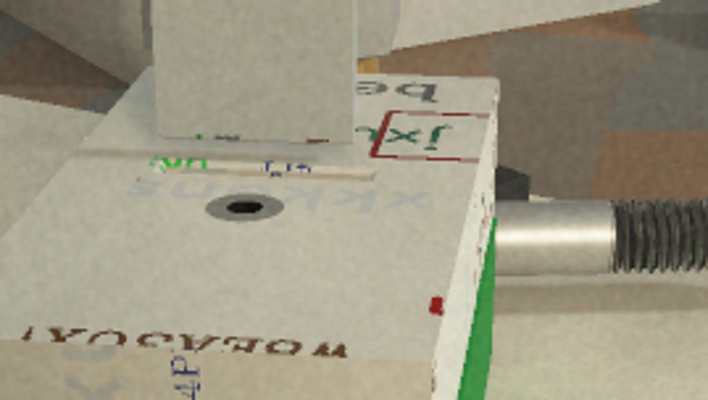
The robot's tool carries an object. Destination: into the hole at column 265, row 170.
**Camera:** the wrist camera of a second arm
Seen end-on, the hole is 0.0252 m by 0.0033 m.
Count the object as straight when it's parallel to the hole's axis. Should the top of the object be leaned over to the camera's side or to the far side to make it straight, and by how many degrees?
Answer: To the camera's side, 6 degrees.

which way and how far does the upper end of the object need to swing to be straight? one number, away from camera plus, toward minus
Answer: -6°

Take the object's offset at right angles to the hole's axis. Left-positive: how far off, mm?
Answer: 0.9 mm

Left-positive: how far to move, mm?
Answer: -0.9 mm

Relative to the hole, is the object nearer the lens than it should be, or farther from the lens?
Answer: Farther

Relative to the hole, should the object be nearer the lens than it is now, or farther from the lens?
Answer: Nearer

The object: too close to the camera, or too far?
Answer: Too far
